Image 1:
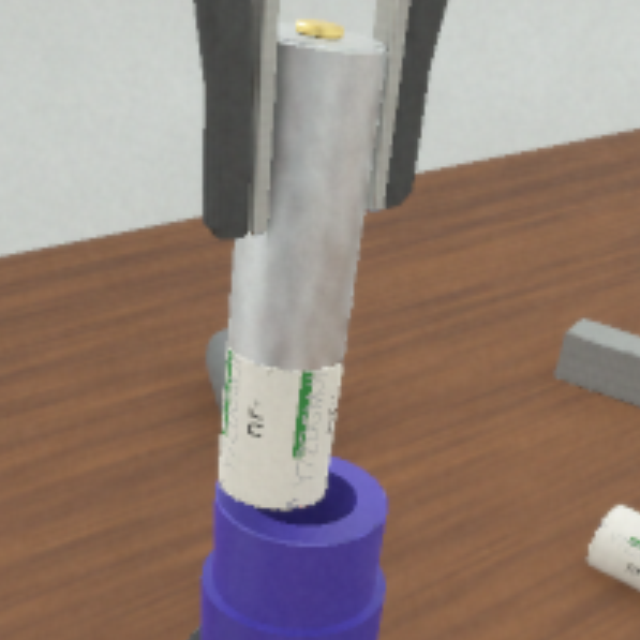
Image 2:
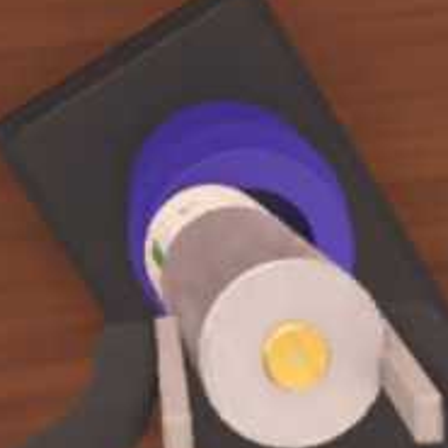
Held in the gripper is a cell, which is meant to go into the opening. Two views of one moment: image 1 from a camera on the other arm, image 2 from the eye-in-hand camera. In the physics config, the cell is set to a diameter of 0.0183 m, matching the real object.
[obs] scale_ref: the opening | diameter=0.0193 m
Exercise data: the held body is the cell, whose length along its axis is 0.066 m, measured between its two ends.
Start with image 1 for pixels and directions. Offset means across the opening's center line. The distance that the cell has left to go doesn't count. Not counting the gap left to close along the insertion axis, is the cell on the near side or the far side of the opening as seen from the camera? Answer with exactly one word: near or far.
near
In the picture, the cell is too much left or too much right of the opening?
Too much left
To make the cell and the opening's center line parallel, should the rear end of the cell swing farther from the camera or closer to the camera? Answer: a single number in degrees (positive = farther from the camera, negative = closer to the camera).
-4
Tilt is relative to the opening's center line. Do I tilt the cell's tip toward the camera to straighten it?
No.
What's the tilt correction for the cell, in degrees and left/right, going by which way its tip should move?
2° right
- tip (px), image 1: (271,484)
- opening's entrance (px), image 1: (301,494)
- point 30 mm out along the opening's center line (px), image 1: (317,325)
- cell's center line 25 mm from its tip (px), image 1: (287,338)
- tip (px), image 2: (210,250)
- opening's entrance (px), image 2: (248,256)
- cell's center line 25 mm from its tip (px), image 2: (235,282)
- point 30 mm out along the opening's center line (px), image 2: (268,304)
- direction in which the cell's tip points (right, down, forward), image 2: [-0.10, -0.11, 0.99]
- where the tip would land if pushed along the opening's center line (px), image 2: (209,246)
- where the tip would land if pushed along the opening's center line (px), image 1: (270,498)
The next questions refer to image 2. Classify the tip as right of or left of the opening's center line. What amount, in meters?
0.0056 m left
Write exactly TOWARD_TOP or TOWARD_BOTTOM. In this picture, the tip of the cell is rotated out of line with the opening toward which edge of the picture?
TOWARD_BOTTOM
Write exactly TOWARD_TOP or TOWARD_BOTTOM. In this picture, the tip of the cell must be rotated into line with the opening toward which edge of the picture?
TOWARD_TOP
